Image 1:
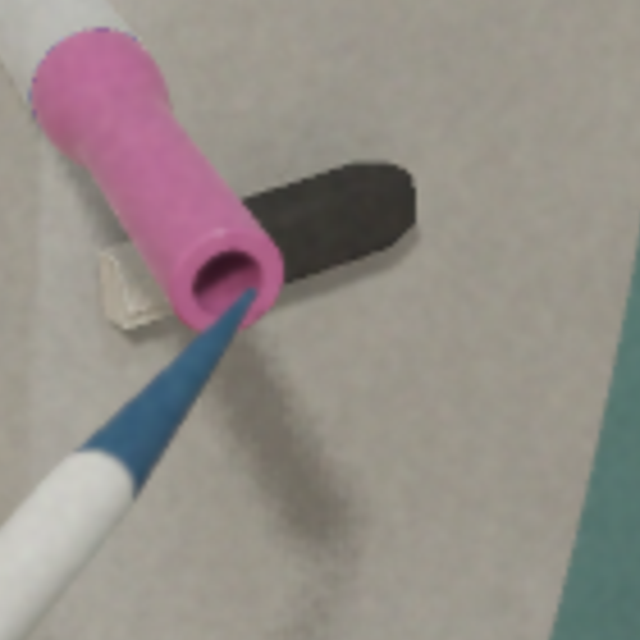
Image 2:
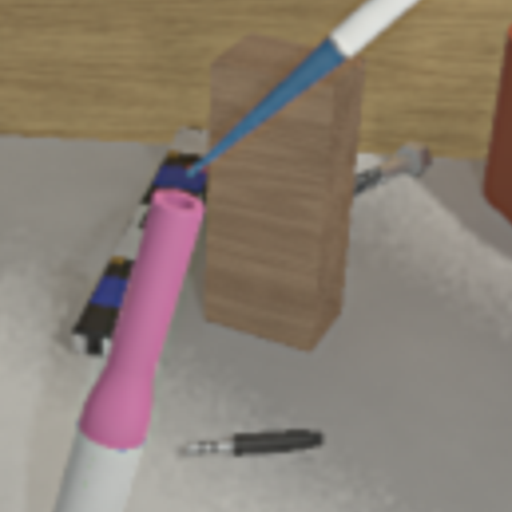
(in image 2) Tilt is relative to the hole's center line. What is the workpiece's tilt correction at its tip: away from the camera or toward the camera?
The tip needs 5° away from the camera.
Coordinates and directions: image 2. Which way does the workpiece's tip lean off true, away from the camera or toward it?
Toward
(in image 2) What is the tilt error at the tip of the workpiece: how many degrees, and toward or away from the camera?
5° toward the camera
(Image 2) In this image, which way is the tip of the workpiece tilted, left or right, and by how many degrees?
Left, 32 degrees
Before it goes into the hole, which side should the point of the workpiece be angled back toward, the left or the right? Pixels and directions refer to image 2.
It should be angled back toward the right.
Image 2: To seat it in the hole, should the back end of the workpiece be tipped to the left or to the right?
left
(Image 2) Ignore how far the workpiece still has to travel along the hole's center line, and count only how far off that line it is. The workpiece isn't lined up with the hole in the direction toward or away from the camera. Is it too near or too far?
Too near
